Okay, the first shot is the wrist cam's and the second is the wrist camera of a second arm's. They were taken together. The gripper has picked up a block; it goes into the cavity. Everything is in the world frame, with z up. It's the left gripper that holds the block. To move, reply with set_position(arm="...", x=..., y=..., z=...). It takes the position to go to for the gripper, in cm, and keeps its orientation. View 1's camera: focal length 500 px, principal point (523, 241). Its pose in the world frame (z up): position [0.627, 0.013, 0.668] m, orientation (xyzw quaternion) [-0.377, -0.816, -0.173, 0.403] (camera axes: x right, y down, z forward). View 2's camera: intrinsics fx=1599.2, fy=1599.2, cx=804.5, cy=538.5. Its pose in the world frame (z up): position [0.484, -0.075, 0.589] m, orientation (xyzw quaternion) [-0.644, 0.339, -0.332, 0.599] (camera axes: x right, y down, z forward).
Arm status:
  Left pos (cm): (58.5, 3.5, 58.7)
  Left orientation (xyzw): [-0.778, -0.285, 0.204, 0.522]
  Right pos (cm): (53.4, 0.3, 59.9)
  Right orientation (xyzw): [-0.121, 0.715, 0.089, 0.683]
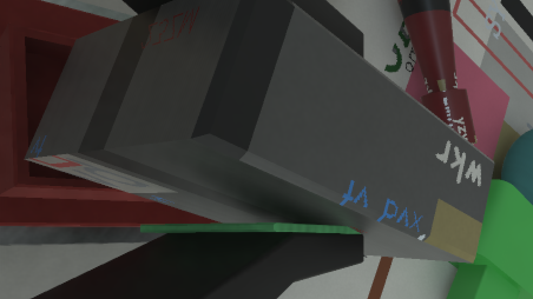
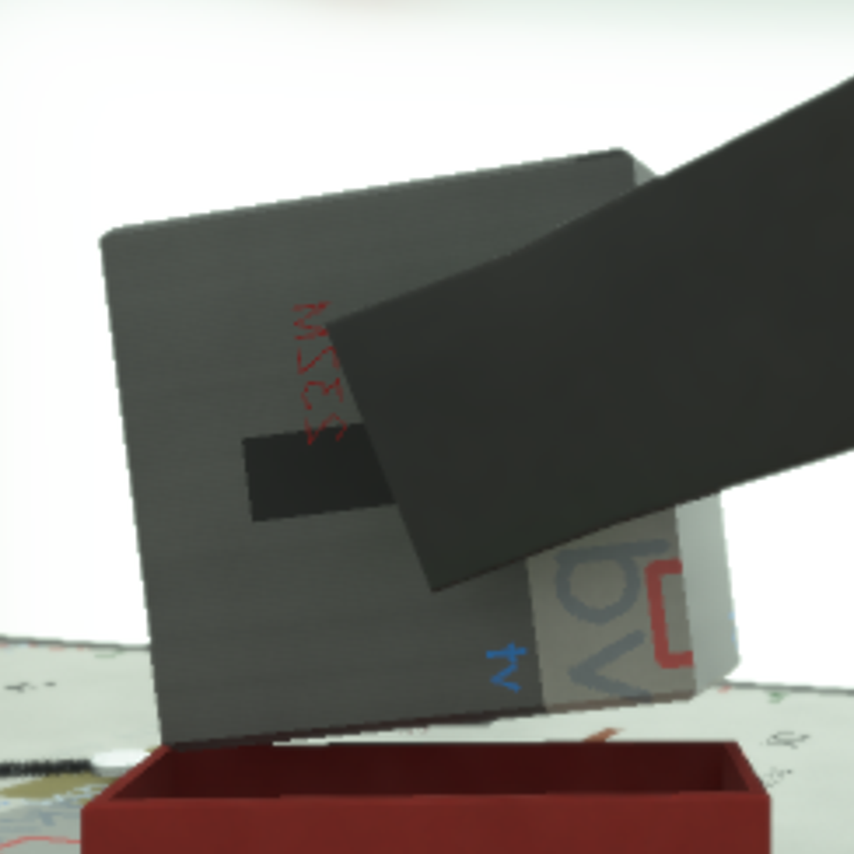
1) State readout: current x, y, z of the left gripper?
(58.5, 3.5, 58.7)
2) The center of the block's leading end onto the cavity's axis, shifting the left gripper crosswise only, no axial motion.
set_position(arm="left", x=57.9, y=3.1, z=58.7)
